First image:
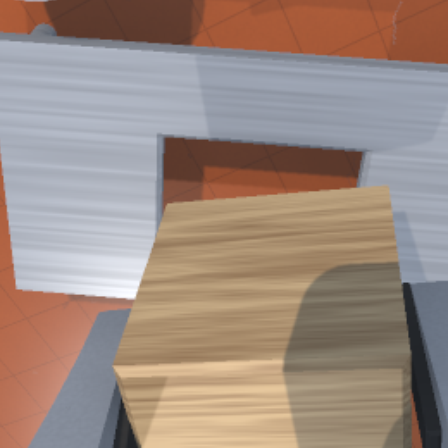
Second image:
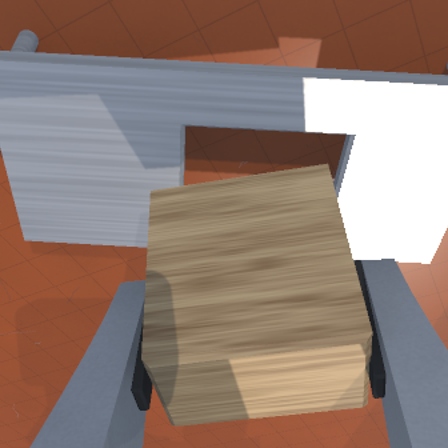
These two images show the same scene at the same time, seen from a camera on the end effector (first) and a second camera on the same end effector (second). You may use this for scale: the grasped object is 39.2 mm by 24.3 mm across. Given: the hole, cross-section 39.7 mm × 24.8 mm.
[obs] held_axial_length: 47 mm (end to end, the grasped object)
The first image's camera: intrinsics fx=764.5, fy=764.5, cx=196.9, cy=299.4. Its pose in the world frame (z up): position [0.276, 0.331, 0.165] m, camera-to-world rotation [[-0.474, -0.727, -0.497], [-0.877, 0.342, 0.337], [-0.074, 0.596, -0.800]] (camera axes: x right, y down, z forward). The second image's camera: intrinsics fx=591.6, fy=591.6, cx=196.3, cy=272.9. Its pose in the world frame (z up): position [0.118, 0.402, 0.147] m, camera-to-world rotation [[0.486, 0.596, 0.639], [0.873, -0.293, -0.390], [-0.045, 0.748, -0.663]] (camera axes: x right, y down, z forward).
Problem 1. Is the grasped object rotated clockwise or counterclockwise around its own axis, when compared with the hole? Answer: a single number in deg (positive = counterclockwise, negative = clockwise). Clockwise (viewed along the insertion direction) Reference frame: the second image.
12

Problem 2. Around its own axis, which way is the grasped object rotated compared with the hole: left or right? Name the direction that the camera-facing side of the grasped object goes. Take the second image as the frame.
left

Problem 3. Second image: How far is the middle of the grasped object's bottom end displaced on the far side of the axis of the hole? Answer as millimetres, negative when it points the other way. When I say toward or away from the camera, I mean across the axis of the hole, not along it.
-1

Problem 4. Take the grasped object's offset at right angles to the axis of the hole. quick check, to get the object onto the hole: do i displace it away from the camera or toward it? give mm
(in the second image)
away from the camera, 1 mm

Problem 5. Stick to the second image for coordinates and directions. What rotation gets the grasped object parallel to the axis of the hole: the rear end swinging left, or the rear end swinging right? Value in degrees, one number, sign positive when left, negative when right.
4

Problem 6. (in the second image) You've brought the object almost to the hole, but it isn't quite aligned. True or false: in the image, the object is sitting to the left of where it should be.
True

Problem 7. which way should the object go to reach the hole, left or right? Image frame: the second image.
right

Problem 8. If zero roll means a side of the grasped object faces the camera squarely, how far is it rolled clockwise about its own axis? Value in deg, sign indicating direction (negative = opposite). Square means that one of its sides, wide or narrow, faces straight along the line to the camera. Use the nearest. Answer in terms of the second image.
-3
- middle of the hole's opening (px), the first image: [258, 202]
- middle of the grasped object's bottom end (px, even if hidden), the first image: [281, 248]
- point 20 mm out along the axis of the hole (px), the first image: [256, 256]
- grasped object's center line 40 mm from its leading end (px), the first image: [268, 397]
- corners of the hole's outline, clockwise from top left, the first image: [162, 138], [366, 154], [345, 260], [159, 245]
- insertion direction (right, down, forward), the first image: [0.07, -0.60, 0.80]
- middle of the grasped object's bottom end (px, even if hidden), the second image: [243, 213]
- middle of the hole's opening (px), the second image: [261, 173]
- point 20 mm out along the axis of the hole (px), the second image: [264, 228]
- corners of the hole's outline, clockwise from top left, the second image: [184, 128], [351, 137], [329, 214], [182, 205]
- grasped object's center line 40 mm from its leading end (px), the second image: [258, 356]
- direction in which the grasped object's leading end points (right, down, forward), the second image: [-0.02, -0.75, 0.67]
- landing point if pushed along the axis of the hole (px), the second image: [243, 171]
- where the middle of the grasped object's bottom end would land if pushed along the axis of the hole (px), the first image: [280, 206]

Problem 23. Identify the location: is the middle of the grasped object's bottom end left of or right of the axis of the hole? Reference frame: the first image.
right

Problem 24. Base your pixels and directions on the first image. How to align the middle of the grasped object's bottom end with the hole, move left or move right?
left
